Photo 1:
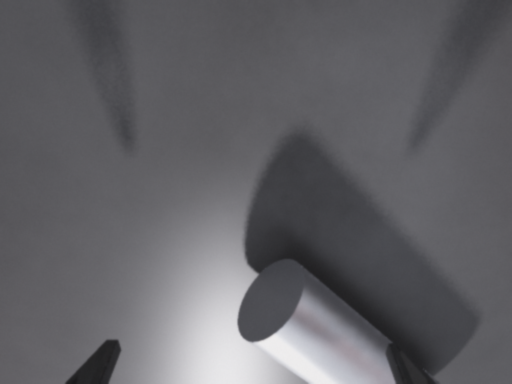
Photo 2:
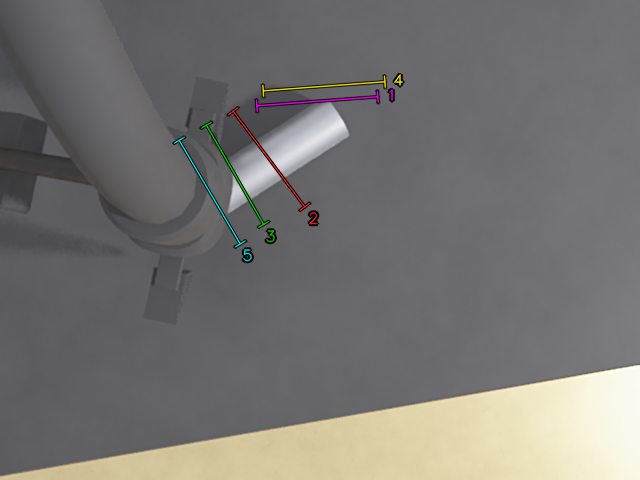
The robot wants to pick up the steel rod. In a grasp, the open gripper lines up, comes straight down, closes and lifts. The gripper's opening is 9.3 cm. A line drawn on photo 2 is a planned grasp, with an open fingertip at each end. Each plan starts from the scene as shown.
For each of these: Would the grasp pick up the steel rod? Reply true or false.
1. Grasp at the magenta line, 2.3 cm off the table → false
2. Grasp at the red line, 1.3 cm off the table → true
